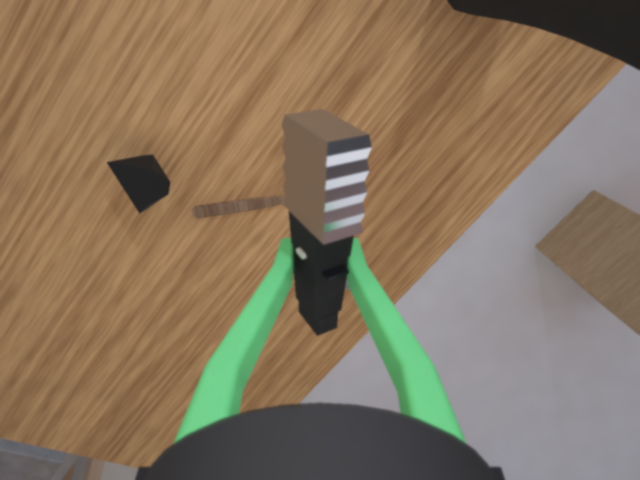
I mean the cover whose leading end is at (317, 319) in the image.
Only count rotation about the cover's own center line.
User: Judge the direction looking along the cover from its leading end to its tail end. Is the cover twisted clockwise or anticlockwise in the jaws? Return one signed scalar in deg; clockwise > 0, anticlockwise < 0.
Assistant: 30

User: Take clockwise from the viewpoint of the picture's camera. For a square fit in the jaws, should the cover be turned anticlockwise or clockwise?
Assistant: clockwise

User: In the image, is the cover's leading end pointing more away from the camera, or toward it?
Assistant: away
